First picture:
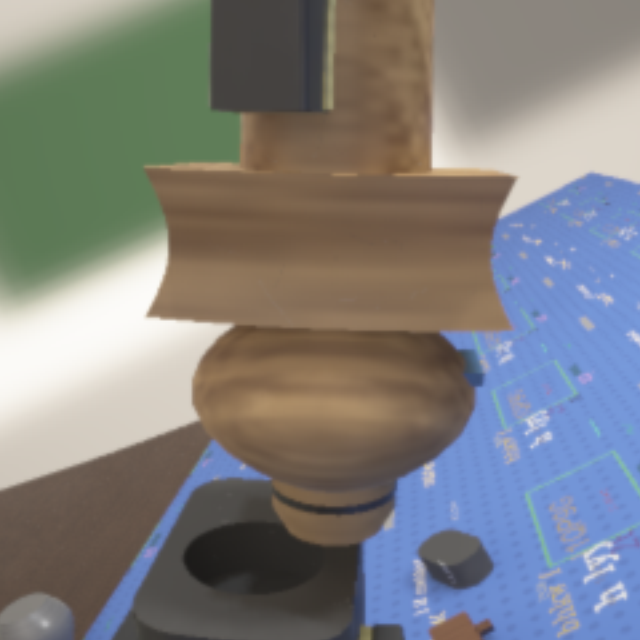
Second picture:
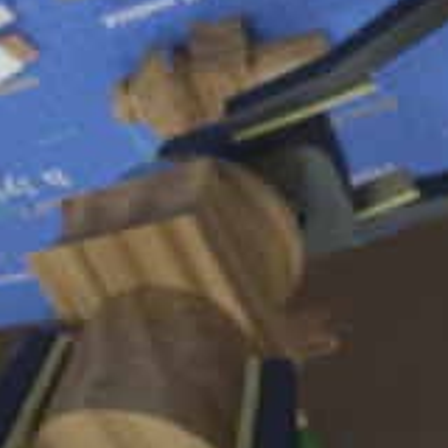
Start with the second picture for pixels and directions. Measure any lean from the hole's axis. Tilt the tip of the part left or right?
Left

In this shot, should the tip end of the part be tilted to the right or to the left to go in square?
It should be tilted to the left.

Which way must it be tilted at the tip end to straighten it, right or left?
left

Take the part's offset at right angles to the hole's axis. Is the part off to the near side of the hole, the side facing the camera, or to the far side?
near

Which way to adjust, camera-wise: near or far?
Far.

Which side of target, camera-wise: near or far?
Near.

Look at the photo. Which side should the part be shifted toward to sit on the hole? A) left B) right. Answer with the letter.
B
